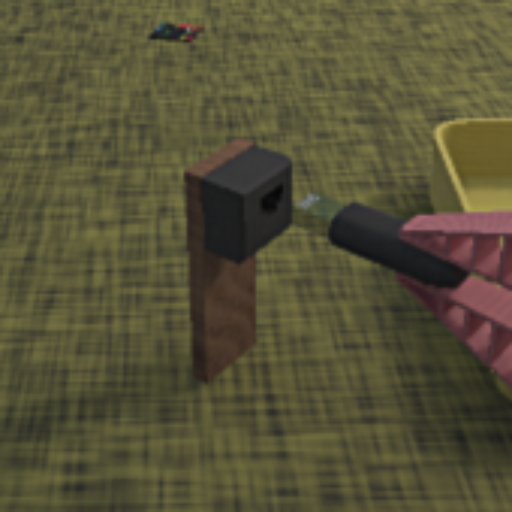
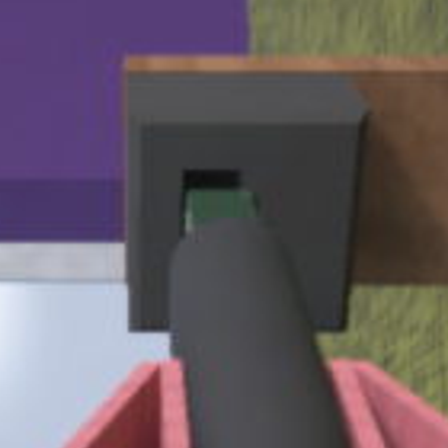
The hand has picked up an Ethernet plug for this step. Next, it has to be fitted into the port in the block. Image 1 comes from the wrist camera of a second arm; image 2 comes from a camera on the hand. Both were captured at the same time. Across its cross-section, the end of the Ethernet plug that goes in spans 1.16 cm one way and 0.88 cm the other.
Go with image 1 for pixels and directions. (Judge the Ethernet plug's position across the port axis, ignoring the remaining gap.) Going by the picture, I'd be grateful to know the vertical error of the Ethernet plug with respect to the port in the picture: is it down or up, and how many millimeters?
Up, 1.0 mm

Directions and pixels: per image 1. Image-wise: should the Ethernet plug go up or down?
Down

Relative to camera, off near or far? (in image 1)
Far

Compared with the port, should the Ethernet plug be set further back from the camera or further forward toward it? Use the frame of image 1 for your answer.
Further forward

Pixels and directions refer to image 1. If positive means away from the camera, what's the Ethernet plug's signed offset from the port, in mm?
+1.4 mm
